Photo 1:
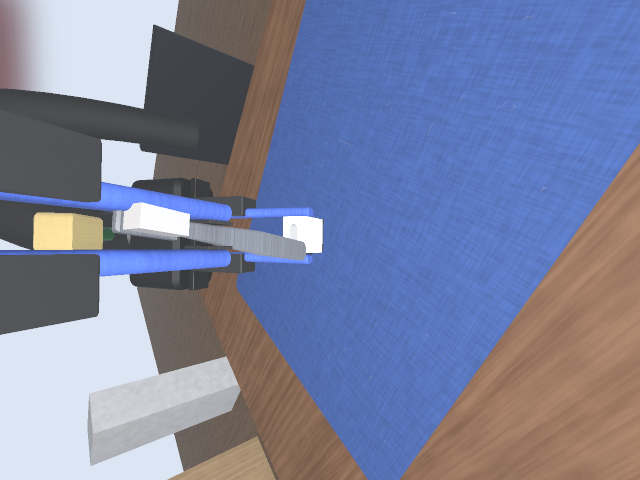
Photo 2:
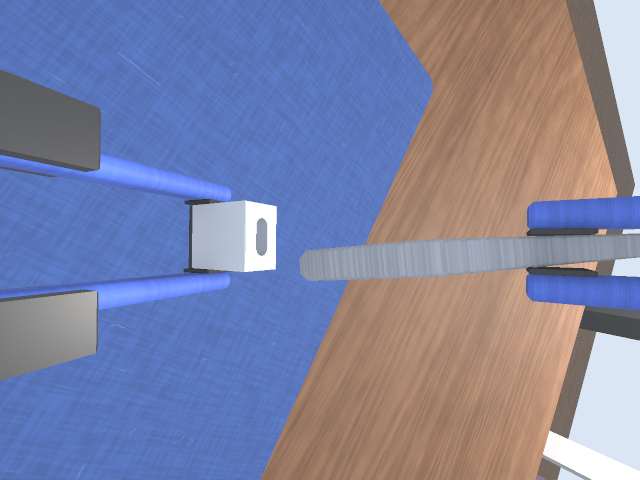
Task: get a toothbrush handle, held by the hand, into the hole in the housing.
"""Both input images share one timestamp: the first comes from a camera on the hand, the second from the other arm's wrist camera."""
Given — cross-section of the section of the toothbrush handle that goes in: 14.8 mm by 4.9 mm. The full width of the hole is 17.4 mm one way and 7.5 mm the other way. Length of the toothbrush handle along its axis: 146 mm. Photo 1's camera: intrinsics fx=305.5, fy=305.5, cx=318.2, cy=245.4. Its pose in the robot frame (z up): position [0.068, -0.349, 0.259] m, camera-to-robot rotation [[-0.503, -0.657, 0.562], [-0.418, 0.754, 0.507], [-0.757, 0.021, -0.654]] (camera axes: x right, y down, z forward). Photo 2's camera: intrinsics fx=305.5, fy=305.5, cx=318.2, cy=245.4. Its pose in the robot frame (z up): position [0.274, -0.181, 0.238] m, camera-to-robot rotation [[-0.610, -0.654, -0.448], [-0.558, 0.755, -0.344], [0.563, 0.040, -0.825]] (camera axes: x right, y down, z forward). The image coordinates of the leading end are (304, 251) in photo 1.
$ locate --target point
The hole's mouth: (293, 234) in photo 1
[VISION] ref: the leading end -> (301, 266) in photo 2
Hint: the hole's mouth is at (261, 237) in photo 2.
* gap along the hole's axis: 11.0 mm
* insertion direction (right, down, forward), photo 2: [-0.85, -0.01, 0.52]
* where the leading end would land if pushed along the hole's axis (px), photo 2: (283, 265)
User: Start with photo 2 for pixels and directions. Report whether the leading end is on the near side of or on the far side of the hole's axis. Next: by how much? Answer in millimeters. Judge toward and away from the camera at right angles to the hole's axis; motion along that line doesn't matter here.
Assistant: far side, 16.8 mm
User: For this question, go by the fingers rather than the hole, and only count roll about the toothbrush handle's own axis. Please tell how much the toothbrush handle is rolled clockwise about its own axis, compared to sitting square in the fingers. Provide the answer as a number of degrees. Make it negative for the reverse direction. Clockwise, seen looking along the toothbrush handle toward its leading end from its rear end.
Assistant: -3
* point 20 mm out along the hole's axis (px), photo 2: (297, 236)
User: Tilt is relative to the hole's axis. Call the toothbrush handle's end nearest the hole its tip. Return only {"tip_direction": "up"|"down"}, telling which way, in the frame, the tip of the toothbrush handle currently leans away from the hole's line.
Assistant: {"tip_direction": "down"}
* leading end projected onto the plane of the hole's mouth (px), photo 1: (310, 251)
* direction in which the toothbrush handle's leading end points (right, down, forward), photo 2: [-0.85, 0.08, 0.52]
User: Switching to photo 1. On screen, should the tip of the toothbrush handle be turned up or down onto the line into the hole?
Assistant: up
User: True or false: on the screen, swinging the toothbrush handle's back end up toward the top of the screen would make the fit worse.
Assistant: True
